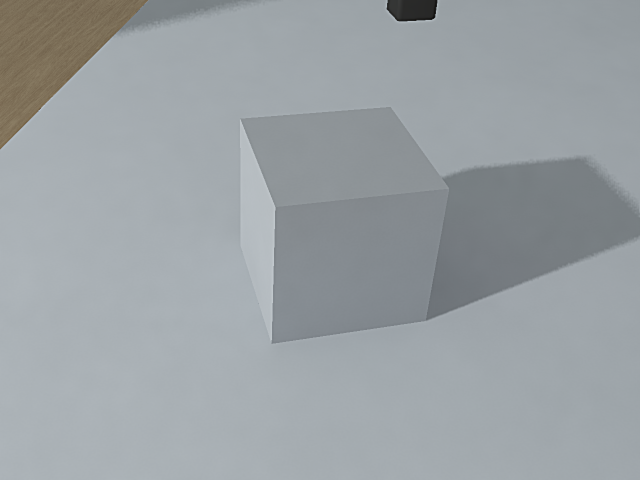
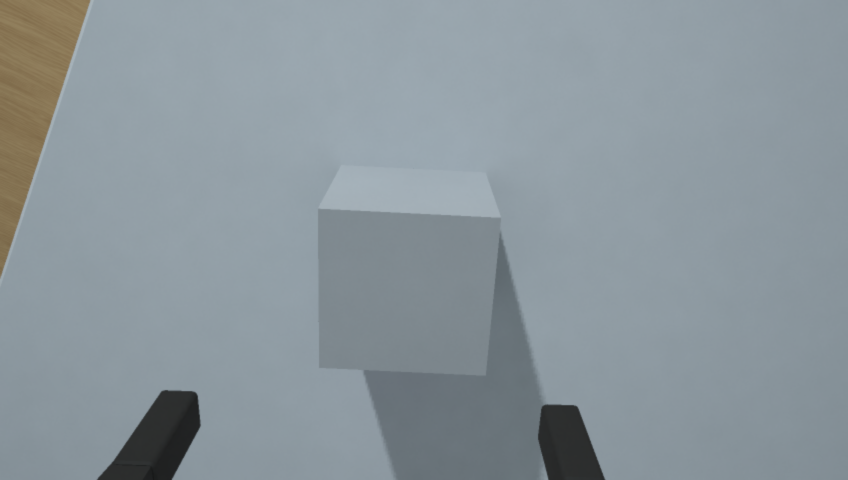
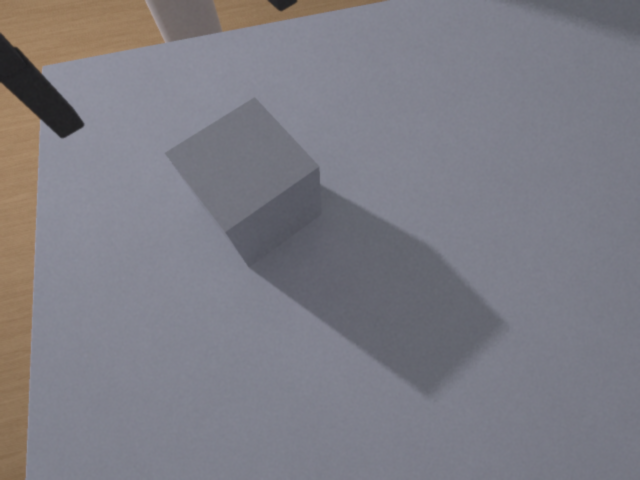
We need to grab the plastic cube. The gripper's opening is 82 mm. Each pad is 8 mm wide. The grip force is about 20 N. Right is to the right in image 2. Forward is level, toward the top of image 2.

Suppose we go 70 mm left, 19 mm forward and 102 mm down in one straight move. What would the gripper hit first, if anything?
The plastic cube
